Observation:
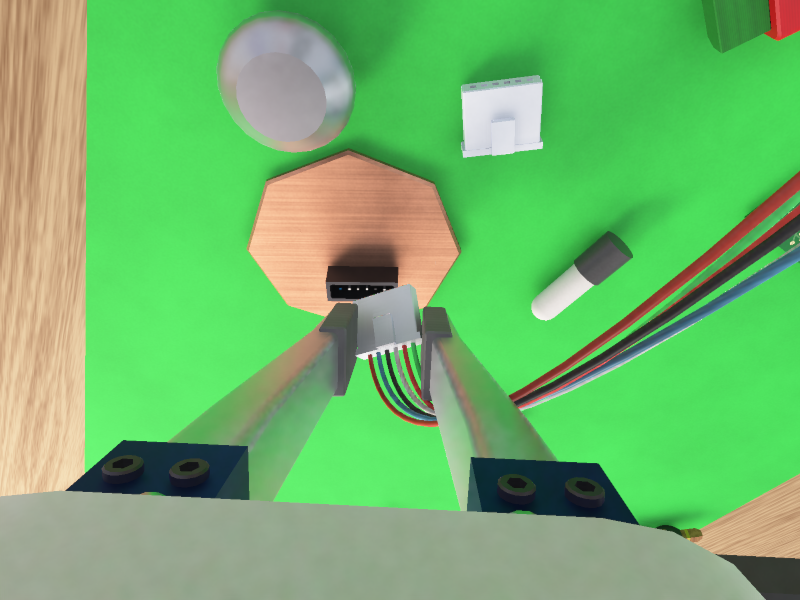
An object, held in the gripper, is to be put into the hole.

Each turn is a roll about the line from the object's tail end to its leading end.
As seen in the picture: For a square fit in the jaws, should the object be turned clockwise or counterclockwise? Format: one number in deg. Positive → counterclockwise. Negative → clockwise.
-24.2
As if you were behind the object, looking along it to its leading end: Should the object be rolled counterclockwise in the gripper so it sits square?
No
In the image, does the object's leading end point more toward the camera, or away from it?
Away
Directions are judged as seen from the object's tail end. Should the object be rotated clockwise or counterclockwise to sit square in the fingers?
Clockwise
